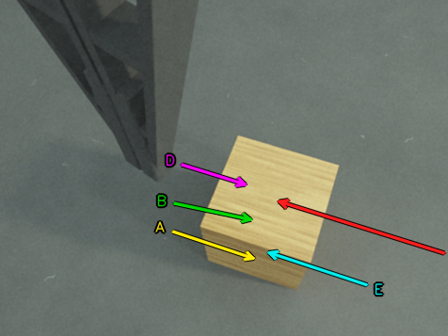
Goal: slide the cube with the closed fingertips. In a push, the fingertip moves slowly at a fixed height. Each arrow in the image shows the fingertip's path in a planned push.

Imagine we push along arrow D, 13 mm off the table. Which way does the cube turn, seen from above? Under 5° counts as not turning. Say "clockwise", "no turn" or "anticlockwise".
clockwise
